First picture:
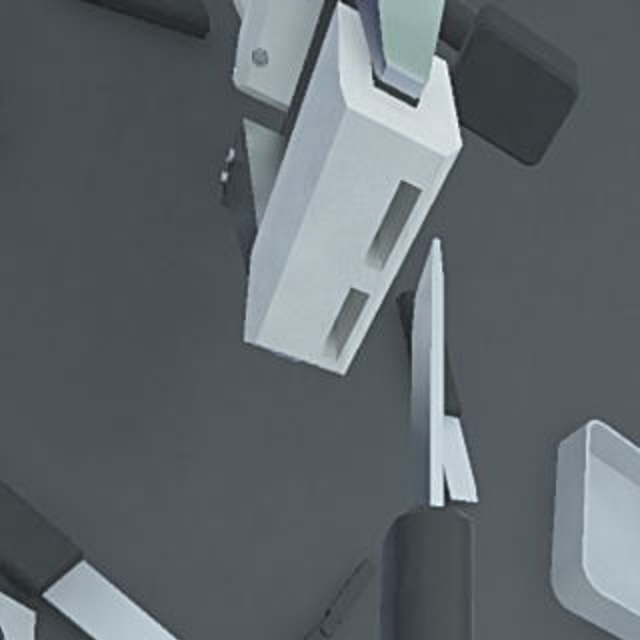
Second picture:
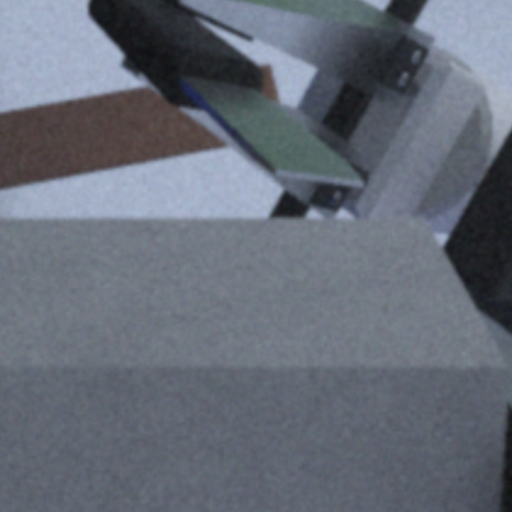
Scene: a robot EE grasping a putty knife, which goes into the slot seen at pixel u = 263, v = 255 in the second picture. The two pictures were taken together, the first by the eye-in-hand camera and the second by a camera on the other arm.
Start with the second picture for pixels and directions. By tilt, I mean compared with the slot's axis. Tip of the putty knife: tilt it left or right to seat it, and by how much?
Left by 19°
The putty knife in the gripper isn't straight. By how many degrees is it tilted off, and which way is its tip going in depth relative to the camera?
10°, tip away from the camera
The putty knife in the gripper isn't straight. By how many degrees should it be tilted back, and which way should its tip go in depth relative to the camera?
10°, tip toward the camera
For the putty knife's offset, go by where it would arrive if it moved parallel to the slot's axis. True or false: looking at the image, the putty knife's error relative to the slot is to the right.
True
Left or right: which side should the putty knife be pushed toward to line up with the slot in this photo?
left
